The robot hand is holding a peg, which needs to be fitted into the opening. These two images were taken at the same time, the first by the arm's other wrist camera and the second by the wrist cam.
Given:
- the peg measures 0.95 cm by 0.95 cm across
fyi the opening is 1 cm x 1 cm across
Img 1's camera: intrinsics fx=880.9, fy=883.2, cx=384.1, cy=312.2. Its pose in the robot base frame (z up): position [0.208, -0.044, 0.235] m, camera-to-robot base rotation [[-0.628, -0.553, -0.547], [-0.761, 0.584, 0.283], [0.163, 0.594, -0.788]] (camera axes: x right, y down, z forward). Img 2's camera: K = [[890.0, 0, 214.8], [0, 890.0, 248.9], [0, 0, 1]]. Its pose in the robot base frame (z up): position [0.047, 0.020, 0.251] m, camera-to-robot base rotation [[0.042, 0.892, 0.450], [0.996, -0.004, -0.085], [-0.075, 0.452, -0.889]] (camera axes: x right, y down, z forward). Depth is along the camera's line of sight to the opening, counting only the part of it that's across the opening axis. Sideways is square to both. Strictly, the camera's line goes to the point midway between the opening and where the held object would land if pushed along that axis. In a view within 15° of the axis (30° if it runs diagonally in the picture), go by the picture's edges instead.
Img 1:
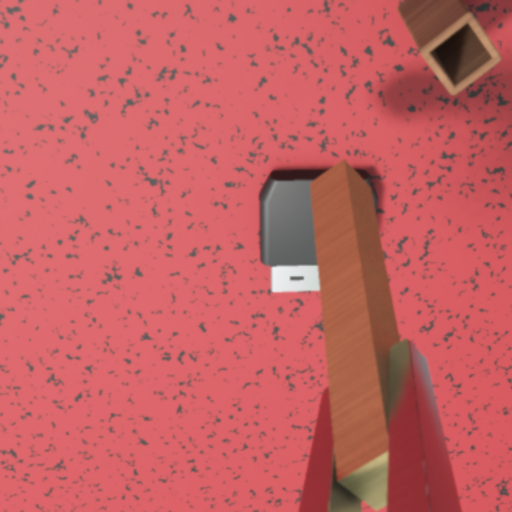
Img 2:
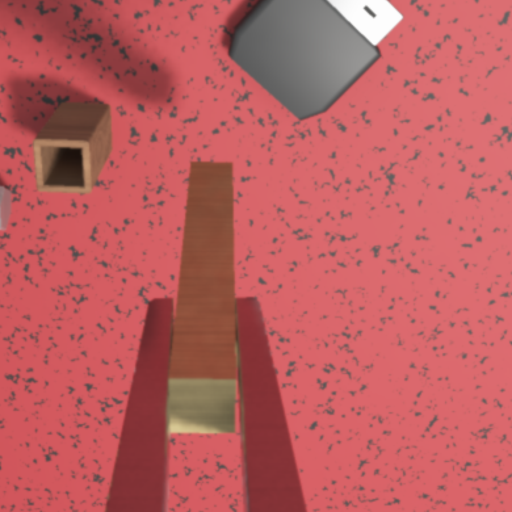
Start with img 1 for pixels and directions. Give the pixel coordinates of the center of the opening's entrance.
[461, 55]
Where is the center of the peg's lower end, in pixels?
[340, 185]
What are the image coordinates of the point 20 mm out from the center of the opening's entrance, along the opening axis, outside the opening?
[485, 92]
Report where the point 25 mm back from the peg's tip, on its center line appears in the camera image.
[350, 251]
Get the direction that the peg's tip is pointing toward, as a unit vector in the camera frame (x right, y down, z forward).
[-0.11, -0.63, 0.77]
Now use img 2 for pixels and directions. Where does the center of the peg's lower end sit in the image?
[211, 181]
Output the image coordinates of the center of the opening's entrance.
[62, 167]
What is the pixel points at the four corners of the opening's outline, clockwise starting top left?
[39, 146], [81, 148], [83, 187], [42, 185]
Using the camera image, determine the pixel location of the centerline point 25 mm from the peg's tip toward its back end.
[209, 229]
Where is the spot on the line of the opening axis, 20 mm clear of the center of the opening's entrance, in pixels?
[41, 200]
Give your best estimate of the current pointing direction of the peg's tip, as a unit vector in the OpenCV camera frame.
[0.01, -0.45, 0.89]
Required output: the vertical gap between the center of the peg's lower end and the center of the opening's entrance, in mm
10.1 mm
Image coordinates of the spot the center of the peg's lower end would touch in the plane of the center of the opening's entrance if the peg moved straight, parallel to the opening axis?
[215, 164]
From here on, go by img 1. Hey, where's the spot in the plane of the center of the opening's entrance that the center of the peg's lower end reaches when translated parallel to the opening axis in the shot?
[335, 164]
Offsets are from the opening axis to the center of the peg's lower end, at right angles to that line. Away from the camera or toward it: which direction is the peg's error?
Away from the camera.
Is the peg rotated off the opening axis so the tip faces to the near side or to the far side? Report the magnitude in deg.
Near side, 1°
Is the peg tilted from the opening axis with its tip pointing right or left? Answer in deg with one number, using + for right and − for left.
+3
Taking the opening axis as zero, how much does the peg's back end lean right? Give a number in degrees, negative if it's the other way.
-3
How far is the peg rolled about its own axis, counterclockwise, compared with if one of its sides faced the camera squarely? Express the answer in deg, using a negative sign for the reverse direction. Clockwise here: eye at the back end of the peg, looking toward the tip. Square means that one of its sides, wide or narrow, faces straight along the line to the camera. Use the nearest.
+31
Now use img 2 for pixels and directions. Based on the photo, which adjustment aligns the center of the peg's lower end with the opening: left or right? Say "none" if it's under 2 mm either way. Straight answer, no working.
Left
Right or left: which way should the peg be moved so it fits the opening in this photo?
left
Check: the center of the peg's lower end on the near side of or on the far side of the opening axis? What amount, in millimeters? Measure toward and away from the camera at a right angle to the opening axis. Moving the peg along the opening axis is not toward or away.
Near side, 15.9 mm
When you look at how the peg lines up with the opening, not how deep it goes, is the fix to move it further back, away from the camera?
Yes
